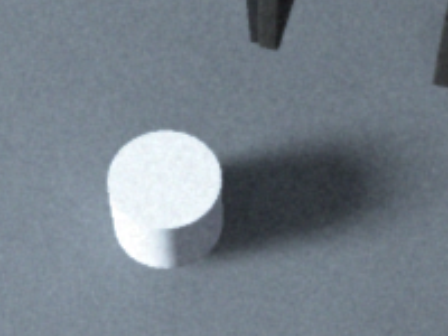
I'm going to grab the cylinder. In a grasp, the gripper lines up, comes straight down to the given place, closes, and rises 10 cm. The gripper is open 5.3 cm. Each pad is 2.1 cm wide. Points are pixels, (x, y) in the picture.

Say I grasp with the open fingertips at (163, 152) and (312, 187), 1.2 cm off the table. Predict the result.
A finger hits the cylinder on the way in.
